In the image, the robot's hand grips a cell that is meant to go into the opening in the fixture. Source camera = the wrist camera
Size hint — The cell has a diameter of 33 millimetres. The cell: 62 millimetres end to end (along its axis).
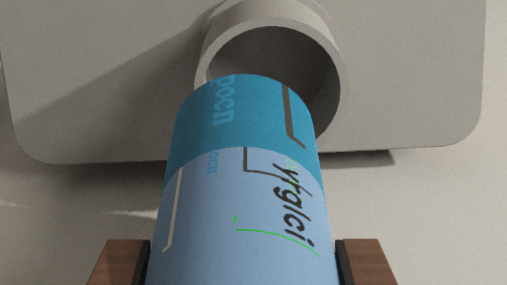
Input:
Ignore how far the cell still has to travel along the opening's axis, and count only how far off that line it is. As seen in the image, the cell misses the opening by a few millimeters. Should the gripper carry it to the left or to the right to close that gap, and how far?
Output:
To the right, 7.1 mm
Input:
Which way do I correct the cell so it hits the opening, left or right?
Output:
right
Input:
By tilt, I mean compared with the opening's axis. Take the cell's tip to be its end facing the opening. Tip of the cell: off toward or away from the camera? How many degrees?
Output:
Toward, 10.5°
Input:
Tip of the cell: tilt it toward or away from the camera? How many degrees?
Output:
Away, 10.5°
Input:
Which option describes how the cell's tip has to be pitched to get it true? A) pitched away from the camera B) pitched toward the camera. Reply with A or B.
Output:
A
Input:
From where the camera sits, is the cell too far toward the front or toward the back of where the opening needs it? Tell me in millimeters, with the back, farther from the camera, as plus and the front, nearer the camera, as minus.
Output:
+7.9 mm
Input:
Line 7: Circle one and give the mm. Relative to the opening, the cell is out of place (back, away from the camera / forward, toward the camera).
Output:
Back, away from the camera, 7.9 mm
